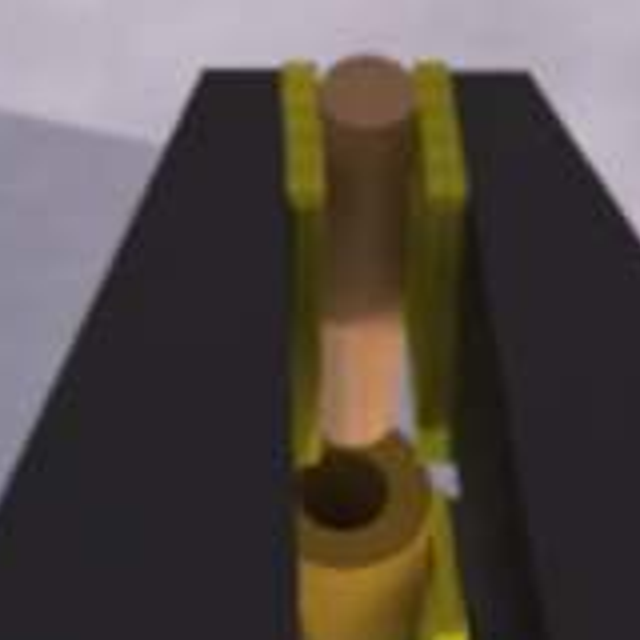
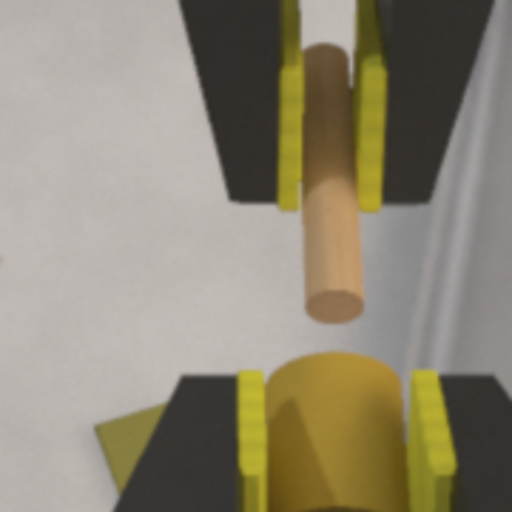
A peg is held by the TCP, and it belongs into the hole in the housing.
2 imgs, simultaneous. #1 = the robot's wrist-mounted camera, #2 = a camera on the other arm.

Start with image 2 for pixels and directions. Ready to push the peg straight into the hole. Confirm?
Yes. It's lined up and straight, so guide it straight in.
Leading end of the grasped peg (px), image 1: [353, 410]
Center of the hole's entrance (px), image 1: [342, 488]
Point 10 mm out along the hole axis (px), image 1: [348, 395]
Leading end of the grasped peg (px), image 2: [334, 307]
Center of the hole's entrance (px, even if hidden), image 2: [333, 391]
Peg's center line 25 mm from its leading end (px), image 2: [324, 91]
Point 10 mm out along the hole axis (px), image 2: [330, 292]
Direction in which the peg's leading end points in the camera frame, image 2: [0.00, 0.77, -0.64]
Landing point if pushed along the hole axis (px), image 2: [337, 391]
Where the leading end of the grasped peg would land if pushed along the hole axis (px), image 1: [348, 488]
